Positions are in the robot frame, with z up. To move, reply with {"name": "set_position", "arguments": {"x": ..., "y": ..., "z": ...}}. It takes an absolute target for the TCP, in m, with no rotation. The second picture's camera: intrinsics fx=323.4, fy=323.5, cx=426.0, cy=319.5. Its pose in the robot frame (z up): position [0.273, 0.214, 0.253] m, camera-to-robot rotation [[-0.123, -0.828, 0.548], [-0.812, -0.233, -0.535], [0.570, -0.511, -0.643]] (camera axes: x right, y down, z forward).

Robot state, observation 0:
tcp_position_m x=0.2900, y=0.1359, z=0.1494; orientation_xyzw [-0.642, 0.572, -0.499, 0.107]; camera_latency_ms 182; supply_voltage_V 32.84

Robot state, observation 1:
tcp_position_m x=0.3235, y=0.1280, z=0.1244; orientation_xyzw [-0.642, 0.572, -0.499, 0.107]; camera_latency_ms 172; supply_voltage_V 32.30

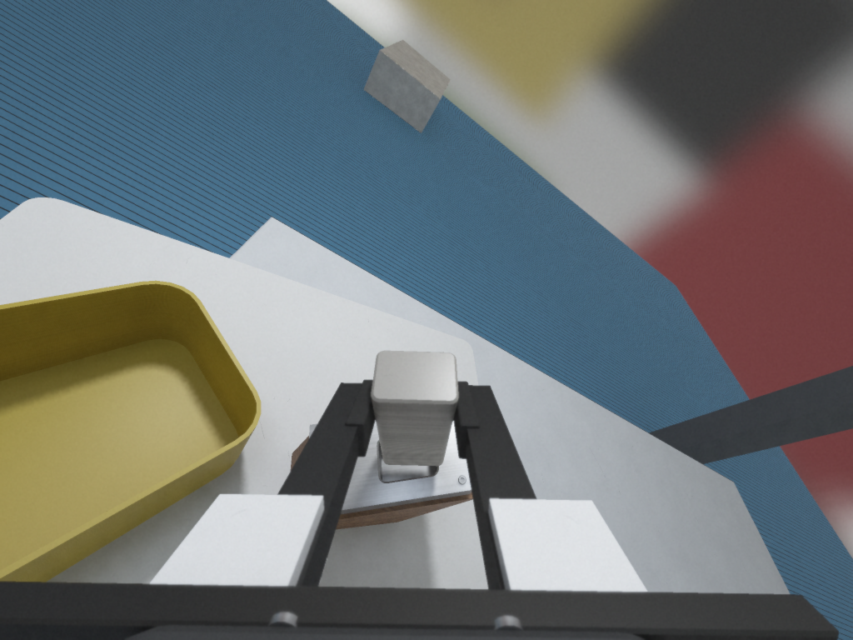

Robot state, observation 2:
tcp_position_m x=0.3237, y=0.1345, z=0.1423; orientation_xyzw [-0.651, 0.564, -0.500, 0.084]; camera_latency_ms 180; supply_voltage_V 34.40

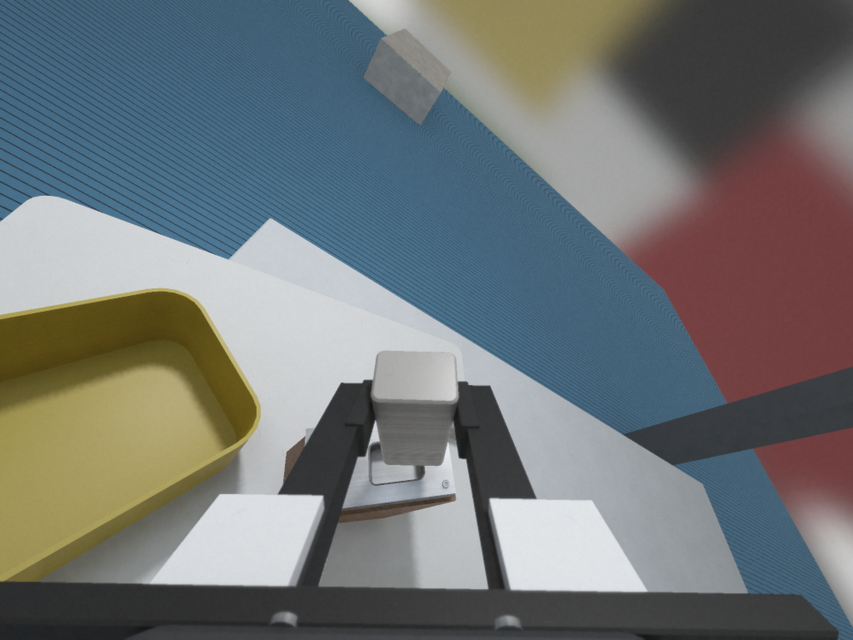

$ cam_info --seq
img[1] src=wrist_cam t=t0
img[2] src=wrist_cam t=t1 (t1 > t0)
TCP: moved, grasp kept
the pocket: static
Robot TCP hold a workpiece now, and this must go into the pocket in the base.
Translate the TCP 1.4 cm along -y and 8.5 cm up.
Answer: {"name": "set_position", "arguments": {"x": 0.3237, "y": 0.1205, "z": 0.2273}}
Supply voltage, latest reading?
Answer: 34.40 V
